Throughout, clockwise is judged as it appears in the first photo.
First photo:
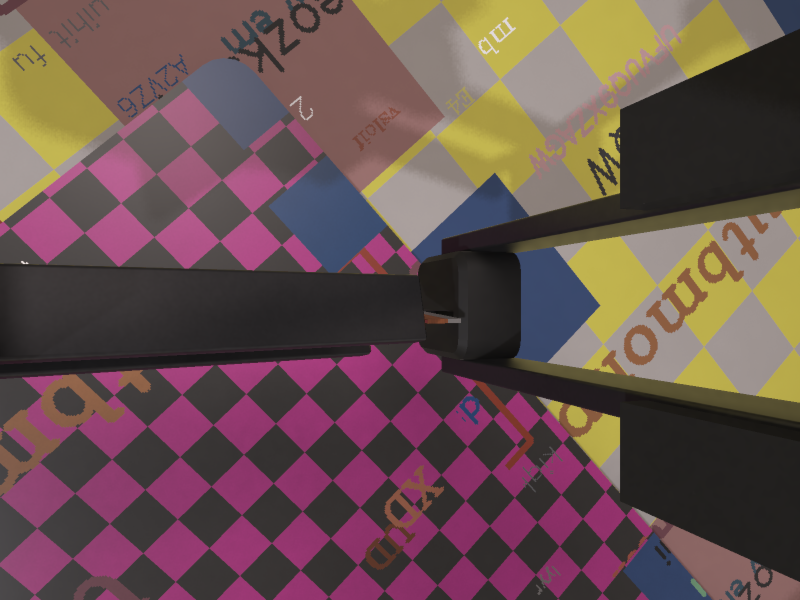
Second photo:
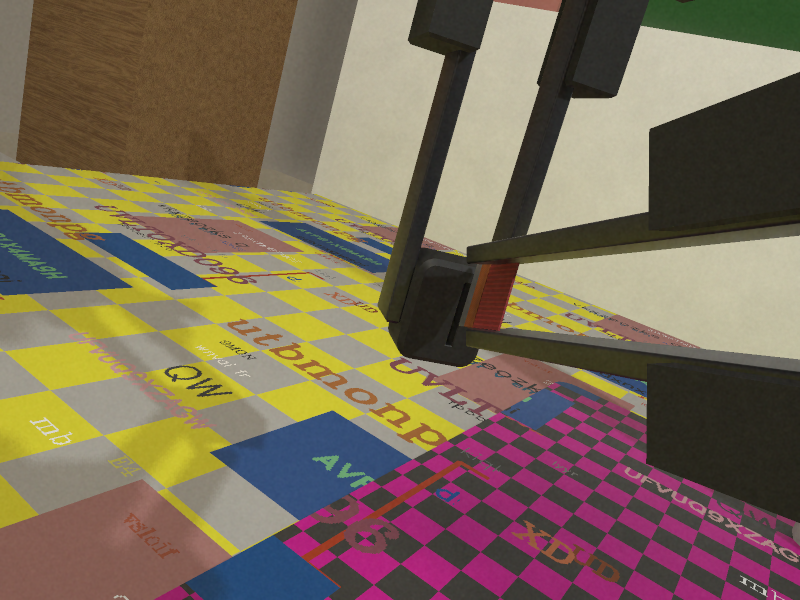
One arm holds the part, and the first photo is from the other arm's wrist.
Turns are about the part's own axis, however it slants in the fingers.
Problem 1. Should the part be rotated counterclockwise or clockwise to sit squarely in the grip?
counterclockwise
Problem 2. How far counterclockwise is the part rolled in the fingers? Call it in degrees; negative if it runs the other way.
-18
